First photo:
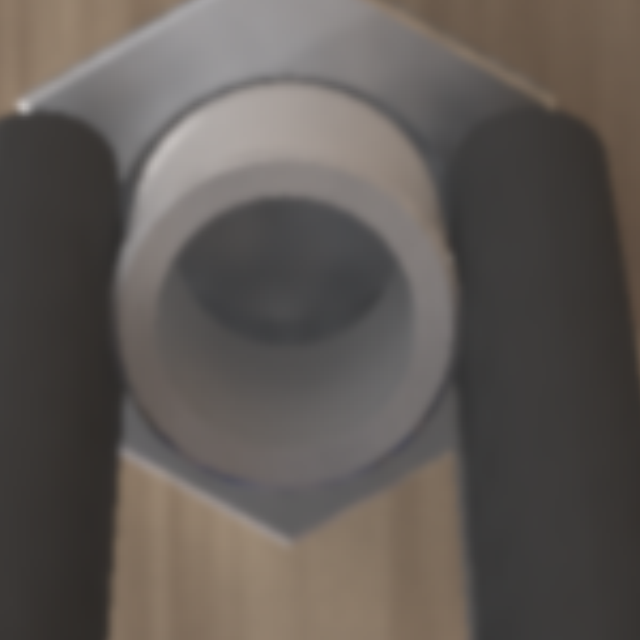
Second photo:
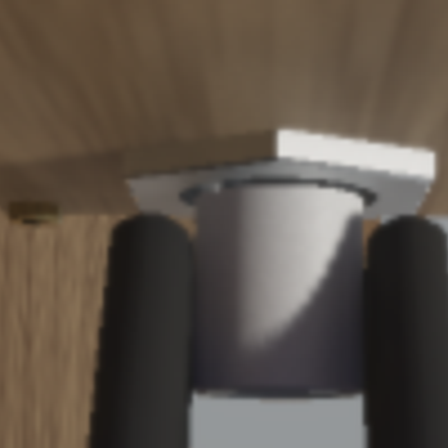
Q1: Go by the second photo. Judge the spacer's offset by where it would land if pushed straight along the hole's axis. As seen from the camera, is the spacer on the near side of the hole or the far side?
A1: far
